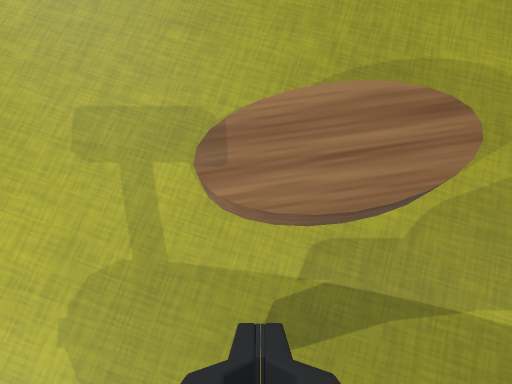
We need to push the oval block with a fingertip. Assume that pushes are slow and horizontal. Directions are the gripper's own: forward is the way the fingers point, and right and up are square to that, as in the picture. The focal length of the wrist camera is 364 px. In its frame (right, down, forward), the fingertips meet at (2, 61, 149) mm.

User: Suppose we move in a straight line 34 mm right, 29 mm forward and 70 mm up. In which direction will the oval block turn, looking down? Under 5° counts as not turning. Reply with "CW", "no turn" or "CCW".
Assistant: no turn

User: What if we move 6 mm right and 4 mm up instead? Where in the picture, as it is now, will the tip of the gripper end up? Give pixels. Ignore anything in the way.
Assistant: (274, 331)

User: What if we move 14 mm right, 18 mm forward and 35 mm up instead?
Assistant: (290, 247)

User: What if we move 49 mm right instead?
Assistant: (381, 341)

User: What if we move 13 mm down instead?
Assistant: (260, 371)
